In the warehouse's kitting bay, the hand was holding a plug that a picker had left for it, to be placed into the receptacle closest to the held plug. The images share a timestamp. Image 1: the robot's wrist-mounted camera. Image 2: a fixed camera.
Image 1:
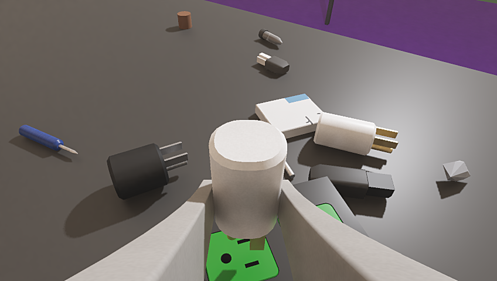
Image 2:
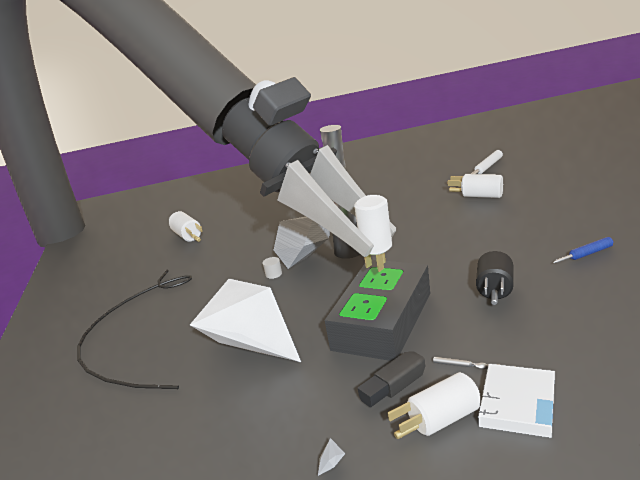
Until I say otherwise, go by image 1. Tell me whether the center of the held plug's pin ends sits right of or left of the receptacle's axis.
right
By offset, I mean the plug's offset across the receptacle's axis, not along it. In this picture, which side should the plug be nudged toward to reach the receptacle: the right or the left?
It should be nudged toward the left.
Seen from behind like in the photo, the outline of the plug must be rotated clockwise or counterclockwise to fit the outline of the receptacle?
counterclockwise
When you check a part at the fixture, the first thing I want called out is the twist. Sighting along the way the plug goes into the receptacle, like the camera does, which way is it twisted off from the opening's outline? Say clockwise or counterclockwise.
clockwise
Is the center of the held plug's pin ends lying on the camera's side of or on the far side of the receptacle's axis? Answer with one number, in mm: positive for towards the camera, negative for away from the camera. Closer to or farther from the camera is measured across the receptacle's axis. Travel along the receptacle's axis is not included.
-2
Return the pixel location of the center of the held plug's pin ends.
(244, 236)
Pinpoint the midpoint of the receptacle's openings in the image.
(237, 255)
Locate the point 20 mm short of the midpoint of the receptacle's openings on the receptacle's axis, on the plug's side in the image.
(237, 232)
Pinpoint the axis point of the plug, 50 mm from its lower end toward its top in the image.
(247, 159)
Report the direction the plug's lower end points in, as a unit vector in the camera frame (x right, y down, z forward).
[-0.01, 0.74, 0.67]
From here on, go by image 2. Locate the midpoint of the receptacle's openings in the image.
(381, 277)
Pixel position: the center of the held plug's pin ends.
(378, 265)
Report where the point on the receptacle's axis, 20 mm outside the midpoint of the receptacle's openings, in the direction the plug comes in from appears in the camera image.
(378, 257)
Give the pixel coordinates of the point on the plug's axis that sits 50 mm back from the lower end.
(371, 211)
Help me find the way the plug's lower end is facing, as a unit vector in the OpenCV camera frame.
[0.16, 0.88, 0.45]
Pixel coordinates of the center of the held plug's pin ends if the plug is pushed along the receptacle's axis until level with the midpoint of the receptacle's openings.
(380, 280)
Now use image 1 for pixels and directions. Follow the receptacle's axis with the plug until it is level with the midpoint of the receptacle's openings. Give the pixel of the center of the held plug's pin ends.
(244, 251)
